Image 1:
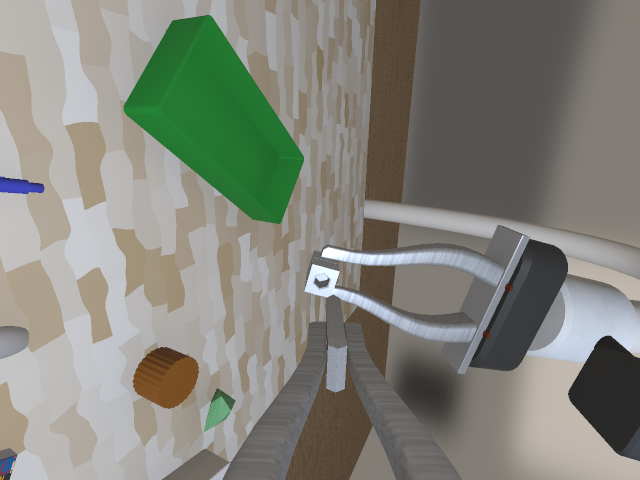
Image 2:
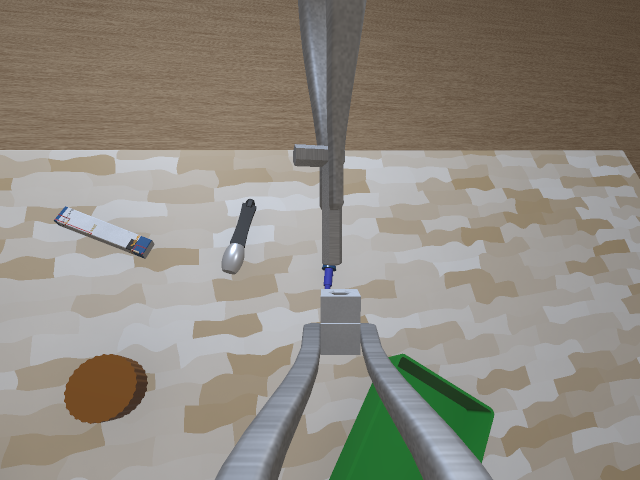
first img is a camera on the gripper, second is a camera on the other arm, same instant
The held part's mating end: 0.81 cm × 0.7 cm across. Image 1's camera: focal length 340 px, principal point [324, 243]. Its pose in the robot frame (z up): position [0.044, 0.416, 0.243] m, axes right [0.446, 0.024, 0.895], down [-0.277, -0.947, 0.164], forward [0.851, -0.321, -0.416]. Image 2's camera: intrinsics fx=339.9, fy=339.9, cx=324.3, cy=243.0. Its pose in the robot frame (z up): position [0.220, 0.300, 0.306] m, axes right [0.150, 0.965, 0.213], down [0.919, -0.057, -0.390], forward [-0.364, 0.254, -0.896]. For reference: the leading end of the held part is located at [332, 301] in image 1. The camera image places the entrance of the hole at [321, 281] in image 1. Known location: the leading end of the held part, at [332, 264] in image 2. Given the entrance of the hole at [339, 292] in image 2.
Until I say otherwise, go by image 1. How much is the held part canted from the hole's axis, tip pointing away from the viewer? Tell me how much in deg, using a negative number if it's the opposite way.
0
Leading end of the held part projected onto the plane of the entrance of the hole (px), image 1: [332, 290]
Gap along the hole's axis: 12.7 mm
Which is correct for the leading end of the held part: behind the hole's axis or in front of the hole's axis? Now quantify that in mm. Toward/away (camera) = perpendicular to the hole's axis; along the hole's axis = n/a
Behind, 5.4 mm
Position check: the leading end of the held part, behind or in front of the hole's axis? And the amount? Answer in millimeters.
Behind, 5.4 mm
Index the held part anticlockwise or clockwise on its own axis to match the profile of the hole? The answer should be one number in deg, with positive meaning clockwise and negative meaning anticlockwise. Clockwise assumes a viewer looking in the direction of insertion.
14
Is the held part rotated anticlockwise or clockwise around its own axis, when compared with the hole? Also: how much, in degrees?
Anticlockwise, 14°
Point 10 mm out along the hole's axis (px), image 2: [340, 268]
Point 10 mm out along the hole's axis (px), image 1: [321, 289]
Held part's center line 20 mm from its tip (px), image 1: [334, 322]
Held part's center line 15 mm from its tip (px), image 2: [332, 226]
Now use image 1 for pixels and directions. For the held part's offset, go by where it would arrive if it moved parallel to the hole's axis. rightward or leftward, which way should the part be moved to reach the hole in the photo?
leftward
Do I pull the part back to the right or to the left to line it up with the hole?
left
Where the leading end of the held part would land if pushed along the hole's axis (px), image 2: [331, 296]
